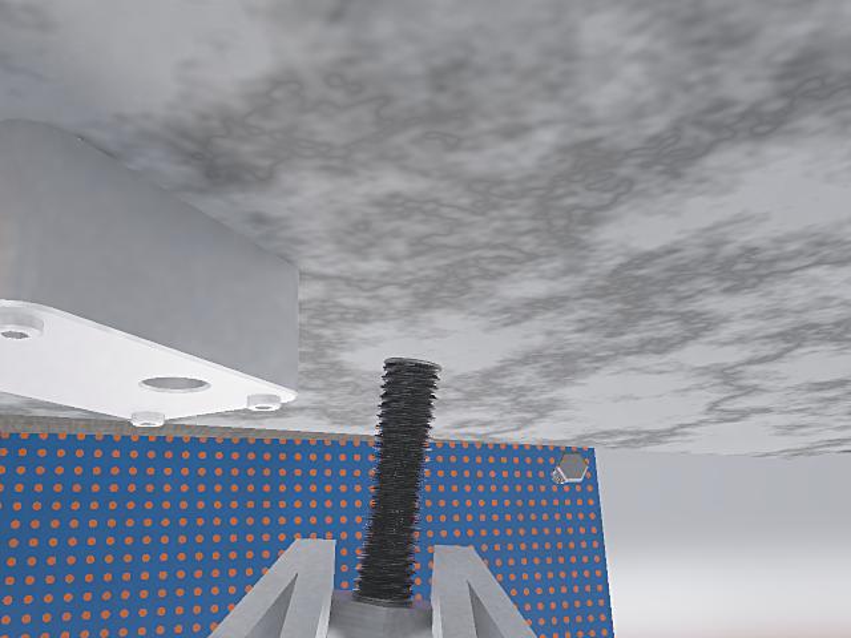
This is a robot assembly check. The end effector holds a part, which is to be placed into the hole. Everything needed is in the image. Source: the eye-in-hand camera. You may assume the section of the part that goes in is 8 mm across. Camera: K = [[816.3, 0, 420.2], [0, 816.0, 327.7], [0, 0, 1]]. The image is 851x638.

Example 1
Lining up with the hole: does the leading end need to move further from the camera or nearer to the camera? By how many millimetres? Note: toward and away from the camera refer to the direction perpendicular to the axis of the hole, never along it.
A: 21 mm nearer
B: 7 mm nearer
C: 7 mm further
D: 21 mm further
D
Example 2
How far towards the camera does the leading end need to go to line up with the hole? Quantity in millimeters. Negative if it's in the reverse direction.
-21
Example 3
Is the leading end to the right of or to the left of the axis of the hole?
right
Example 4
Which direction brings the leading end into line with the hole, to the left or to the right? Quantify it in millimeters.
33 mm left
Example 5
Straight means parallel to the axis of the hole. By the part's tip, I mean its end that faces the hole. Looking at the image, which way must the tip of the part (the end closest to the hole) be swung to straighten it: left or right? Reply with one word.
left
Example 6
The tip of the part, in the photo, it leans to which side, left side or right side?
right
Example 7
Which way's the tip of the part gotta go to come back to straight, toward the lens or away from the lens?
Away
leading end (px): [413, 363]
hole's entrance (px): [174, 385]
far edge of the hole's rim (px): [178, 392]
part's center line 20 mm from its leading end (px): [393, 518]
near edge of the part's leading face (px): [417, 359]
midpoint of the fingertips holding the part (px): [383, 569]
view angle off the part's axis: 81°
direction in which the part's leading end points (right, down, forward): [0.13, -0.97, 0.20]
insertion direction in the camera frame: [-0.04, -0.95, 0.29]
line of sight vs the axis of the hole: 77°
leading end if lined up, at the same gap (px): [174, 399]
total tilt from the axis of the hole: 11°
